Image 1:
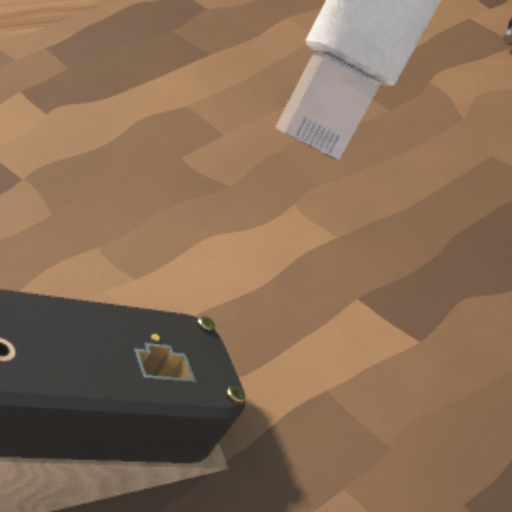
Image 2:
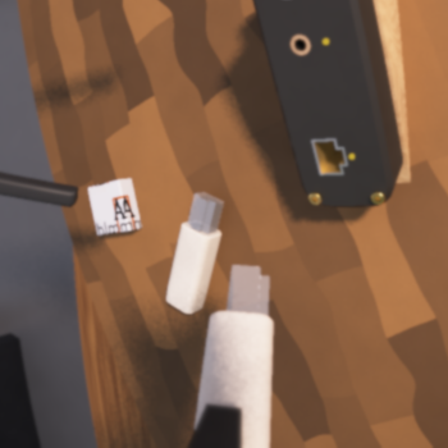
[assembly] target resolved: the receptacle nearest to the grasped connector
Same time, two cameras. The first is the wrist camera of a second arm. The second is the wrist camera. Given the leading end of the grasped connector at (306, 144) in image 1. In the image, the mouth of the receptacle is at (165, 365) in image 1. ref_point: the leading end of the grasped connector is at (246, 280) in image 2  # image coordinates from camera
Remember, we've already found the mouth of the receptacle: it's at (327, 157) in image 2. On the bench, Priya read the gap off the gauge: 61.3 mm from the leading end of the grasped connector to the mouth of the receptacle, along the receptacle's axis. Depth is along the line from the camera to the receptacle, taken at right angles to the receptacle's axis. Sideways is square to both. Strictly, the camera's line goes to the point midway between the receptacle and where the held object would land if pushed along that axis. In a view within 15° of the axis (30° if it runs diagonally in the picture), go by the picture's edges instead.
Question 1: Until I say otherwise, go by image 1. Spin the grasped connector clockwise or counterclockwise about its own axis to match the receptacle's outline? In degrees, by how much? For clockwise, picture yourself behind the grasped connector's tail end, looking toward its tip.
19° counterclockwise
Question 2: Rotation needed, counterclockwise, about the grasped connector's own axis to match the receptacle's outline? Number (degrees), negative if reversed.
19
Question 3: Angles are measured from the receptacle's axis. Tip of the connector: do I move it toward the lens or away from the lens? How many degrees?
Away from the lens, 21°
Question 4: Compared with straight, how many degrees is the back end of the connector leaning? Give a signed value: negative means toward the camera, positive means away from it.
+21°
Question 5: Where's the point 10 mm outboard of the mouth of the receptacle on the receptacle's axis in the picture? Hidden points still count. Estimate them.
(184, 335)
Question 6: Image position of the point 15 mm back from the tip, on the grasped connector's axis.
(348, 65)
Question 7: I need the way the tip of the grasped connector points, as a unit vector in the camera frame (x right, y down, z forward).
[-0.43, 0.84, 0.33]
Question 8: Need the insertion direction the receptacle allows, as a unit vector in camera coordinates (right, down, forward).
[-0.41, 0.64, 0.65]
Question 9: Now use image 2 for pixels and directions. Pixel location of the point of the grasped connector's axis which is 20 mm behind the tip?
(240, 349)
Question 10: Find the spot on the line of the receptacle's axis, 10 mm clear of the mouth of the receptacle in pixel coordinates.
(317, 172)
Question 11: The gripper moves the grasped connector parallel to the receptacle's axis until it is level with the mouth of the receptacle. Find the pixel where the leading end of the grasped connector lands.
(327, 157)
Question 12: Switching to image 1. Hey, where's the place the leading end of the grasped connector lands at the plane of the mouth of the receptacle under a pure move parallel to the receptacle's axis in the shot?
(165, 365)
